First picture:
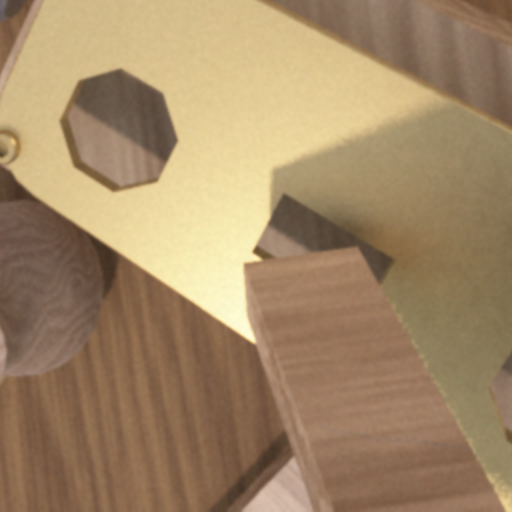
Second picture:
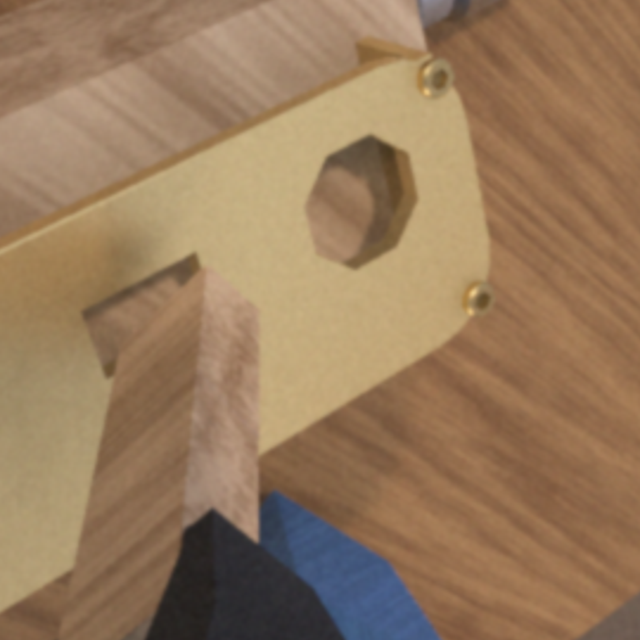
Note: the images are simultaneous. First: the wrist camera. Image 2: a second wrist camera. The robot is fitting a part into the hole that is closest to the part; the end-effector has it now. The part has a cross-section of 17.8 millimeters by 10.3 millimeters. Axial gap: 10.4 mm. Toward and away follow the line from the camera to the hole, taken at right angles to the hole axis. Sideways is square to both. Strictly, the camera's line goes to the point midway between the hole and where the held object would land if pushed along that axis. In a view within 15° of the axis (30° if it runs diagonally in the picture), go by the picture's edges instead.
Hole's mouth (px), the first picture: x=321, y=256
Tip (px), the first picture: x=301, y=281
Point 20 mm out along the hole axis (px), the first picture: x=304, y=305
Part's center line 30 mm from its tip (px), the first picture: x=376, y=450
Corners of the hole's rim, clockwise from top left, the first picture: x=283, y=192, x=395, y=260, x=359, y=321, x=251, y=252
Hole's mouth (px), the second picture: x=151, y=315
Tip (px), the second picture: x=190, y=327
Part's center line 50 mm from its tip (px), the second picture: x=166, y=535
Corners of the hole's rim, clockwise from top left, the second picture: x=80, y=311, x=196, y=251, x=217, y=319, x=106, y=379
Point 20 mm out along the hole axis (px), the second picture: x=217, y=362
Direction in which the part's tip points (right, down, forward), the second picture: [-0.05, -0.42, 0.91]
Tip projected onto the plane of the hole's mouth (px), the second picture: x=156, y=304
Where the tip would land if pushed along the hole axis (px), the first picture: x=310, y=257

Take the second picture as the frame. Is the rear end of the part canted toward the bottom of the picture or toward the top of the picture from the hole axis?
Down

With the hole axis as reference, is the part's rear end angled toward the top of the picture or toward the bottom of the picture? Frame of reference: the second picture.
Down

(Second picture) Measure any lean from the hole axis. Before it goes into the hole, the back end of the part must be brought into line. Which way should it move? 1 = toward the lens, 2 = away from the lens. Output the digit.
2

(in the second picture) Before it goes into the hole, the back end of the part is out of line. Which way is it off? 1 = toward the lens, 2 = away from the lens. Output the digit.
1

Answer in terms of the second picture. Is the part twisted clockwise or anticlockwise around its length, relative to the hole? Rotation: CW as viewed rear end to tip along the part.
Anticlockwise

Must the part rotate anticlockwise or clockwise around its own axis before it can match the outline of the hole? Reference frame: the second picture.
Clockwise

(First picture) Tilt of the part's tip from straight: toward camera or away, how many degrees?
Toward, 10°

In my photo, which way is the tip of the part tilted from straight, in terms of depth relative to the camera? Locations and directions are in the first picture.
Toward the camera

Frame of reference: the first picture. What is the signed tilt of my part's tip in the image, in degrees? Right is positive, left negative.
-30°

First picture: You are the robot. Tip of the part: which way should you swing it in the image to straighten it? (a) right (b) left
a

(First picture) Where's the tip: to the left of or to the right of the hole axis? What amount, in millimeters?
Left, 1.5 mm

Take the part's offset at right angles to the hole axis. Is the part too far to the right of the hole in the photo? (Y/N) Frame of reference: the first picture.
N
